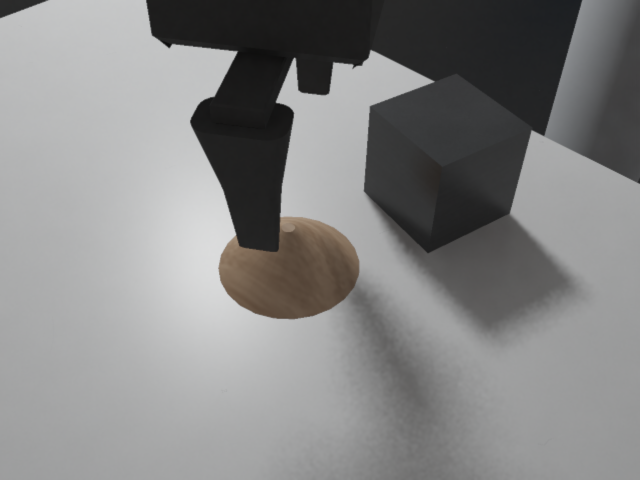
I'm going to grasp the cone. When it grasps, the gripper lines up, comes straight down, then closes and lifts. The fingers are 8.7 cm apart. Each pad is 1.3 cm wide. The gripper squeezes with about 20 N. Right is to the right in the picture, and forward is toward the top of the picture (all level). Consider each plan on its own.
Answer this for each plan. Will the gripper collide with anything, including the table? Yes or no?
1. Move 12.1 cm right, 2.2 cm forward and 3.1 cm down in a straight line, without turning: Yes
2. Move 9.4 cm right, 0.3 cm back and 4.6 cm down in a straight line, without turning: Yes
